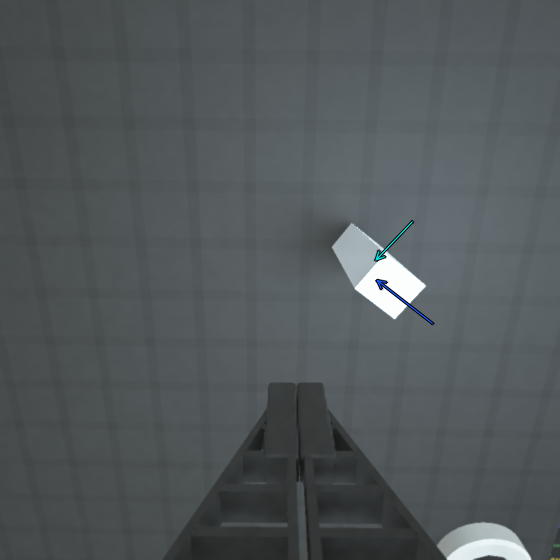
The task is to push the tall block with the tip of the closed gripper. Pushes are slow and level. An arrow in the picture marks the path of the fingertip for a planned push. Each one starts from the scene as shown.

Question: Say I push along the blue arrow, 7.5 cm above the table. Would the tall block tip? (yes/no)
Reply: yes

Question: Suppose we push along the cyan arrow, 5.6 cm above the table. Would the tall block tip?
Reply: Yes
